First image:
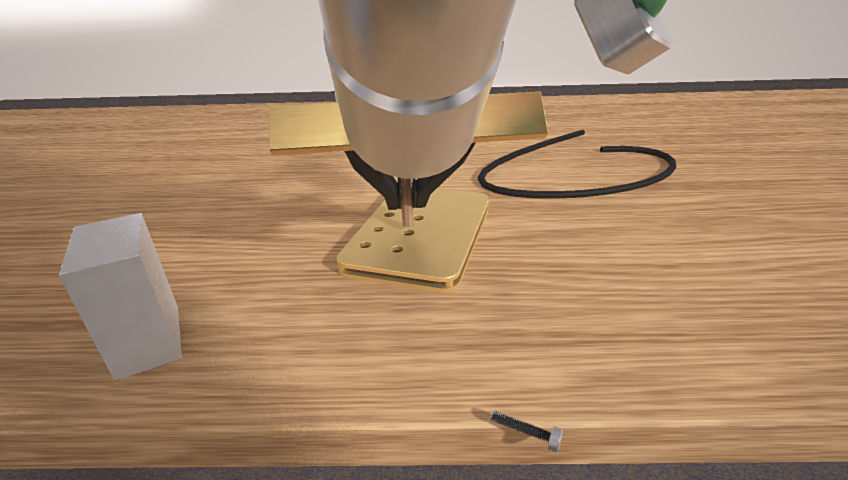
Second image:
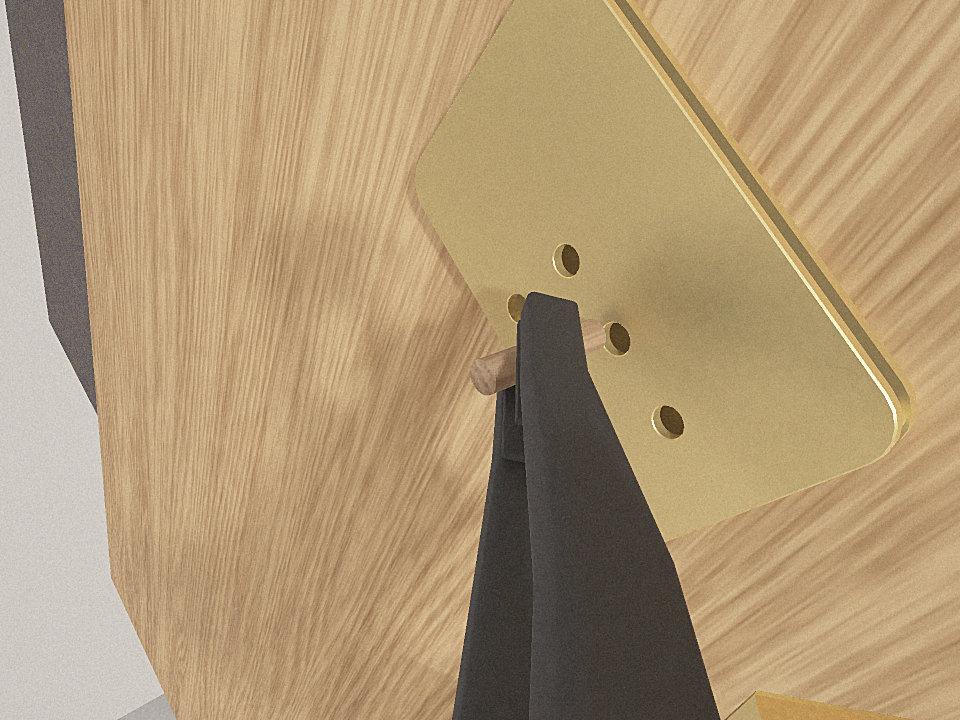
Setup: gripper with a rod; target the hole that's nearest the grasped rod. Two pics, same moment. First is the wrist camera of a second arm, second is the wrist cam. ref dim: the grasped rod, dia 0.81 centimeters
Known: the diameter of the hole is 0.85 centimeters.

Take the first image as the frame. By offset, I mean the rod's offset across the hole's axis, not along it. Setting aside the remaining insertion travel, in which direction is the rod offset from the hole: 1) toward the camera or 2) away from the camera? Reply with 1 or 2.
2
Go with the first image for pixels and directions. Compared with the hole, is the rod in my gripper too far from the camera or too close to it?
It's too far from the camera.
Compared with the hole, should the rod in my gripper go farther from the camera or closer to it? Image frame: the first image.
It should go closer to the camera.
